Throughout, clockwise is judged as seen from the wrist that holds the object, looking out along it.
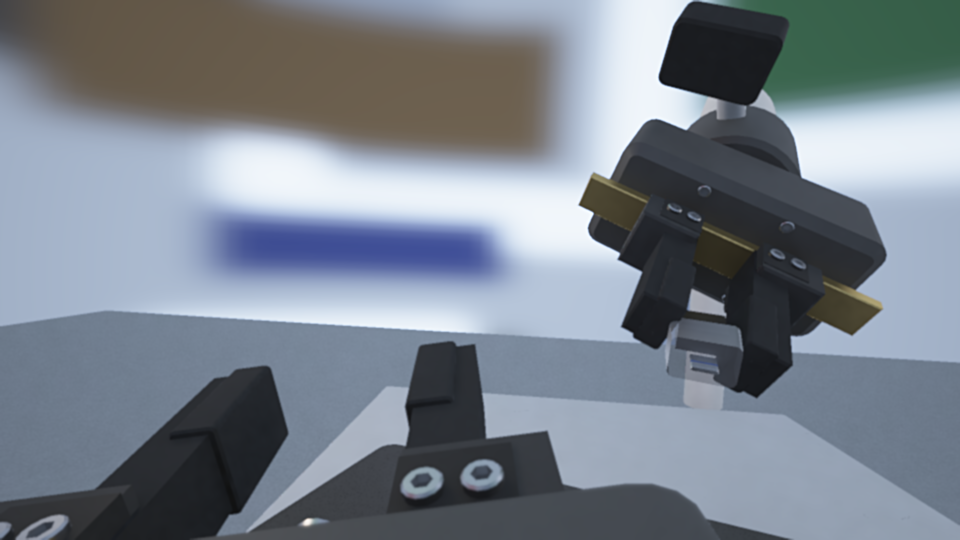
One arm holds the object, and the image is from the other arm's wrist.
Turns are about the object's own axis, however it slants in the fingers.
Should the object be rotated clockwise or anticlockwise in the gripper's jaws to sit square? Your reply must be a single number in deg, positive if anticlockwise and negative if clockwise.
21
